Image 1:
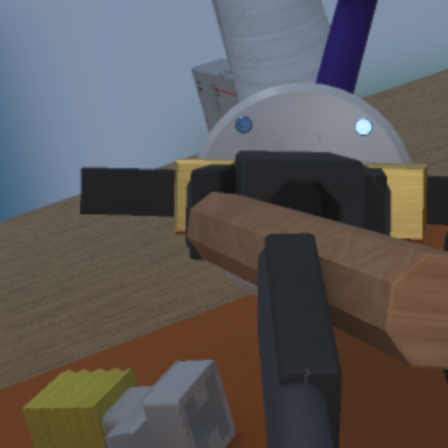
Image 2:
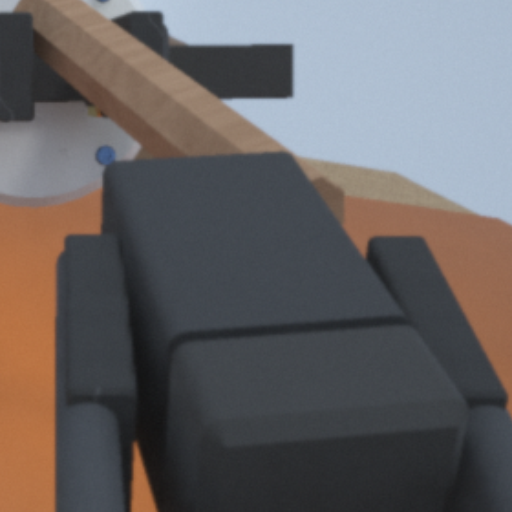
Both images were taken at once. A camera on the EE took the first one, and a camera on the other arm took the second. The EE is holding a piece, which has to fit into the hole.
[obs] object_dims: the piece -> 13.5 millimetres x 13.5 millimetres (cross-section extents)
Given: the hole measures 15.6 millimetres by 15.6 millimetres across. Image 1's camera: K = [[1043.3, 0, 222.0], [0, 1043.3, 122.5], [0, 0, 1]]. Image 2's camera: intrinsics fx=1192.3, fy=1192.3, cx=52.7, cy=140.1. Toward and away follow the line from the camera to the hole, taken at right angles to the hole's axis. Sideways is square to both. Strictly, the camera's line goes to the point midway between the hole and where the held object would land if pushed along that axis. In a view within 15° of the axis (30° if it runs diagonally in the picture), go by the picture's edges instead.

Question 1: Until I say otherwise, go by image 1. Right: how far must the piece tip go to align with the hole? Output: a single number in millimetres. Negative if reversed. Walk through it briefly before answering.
Tip at (220, 226), hole at (302, 220)
Gap along the axis ≈ 4.2 mm
Pushed straight in, it lands at (220, 224)
Its miss has a component of 82.6 px left
Scale that way ≈ 4.84 px/mm
Offset = 82.6 / 4.84 = 17.1 mm
Answer: 17.1
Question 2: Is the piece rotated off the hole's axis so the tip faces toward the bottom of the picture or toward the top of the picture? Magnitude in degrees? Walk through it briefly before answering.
Tip at (220, 226)
50 mm back along its center line: (311, 261)
If it were straight, that would be at (224, 259)
The difference has a component of 3.9 px toward the bottom of the picture
At about 6.42 px/mm, that's 3.9 / 6.42 = 0.6 mm
Its tail end leans asin(0.6 / 50) = 1° that way, so its tip points toward the top of the picture
Answer: 1° up
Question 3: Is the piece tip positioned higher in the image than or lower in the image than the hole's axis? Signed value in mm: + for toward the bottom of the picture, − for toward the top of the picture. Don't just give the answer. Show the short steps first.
Tip at (220, 226), hole at (302, 220)
Gap along the axis ≈ 4.2 mm
Pushed straight in, it lands at (220, 224)
Its miss has a component of 3.4 px toward the bottom of the picture
Scale that way ≈ 4.84 px/mm
Offset = 3.4 / 4.84 = 0.7 mm
Answer: 0.7
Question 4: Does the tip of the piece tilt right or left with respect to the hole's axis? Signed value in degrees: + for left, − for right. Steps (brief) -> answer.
Tip at (220, 226)
50 mm back along its center line: (311, 261)
If it were straight, that would be at (224, 259)
The difference has a component of 87.9 px right
At about 6.42 px/mm, that's 87.9 / 6.42 = 13.7 mm
Its tail end leans asin(13.7 / 50) = 16° that way, so its tip points left
Answer: 16
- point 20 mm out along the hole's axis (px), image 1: (312, 231)
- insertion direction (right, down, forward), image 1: [-0.02, 0.00, 1.00]
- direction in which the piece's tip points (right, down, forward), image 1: [-0.29, -0.02, 0.96]
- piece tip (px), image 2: (305, 222)
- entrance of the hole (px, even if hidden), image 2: (193, 239)
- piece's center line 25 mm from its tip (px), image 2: (213, 148)
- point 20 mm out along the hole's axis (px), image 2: (161, 170)
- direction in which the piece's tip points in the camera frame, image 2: [0.40, 0.40, -0.82]
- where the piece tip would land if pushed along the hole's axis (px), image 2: (315, 237)
